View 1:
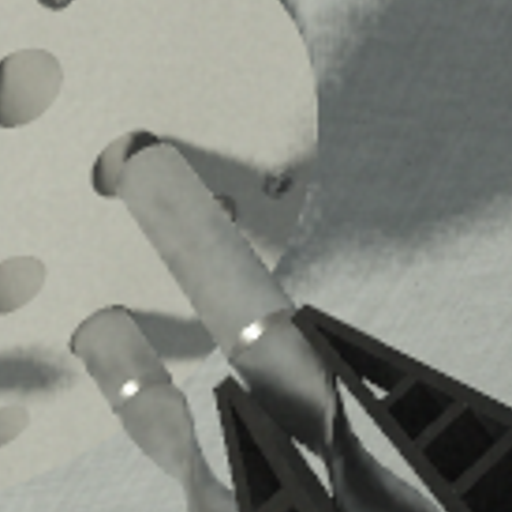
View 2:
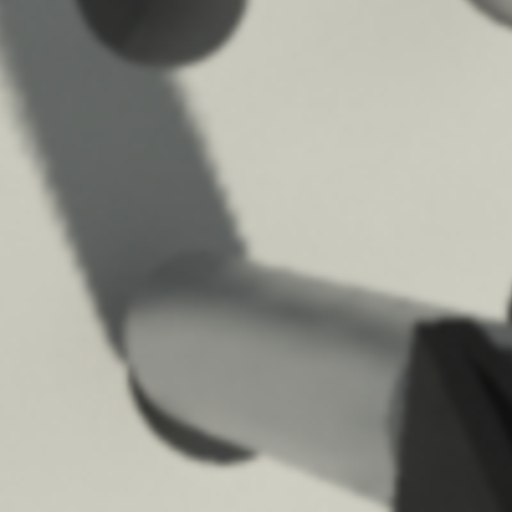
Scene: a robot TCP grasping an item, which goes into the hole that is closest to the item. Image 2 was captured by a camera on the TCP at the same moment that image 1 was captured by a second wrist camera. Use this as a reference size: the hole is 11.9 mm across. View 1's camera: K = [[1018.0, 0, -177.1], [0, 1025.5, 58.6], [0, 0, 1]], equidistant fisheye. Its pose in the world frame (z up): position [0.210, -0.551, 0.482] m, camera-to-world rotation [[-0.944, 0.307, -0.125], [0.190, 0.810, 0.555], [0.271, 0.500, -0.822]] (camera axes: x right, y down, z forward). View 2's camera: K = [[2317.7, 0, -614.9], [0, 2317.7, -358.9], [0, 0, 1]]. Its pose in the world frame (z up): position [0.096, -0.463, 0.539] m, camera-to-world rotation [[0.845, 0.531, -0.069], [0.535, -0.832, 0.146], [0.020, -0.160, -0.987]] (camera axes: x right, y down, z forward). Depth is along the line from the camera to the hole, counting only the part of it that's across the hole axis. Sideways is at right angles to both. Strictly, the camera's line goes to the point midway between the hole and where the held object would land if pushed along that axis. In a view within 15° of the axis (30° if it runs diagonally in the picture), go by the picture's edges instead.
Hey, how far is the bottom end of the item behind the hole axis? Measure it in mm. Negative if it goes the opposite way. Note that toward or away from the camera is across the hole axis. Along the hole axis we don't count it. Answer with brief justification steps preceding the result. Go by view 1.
View 1: leading end at (145, 169), hole at (126, 164)
View 2: leading end at (200, 336), hole at (218, 369)
Let g be the gap along the axis, d the offset away from view 1's camera, and s the offset to the right in view 1
s ≈ 1.6 mm
In view 1 it looks 2.3 mm out along the axis: 0.76 g + 0.65 d = 2.3
In view 2 it looks -1.5 mm across the axis (down is positive): -0.95 d + 0.31 s = -1.5
Solving: g = 1.2 mm, d = 2.1 mm
So: 2.1

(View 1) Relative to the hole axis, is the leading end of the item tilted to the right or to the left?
Right
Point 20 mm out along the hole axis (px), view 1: (199, 252)
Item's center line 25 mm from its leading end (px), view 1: (230, 289)
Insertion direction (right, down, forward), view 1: [-0.27, -0.50, 0.82]
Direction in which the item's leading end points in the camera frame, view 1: [-0.23, -0.54, 0.81]
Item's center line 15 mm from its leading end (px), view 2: (310, 372)
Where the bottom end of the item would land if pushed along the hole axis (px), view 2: (193, 334)
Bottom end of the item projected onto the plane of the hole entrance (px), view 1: (141, 164)
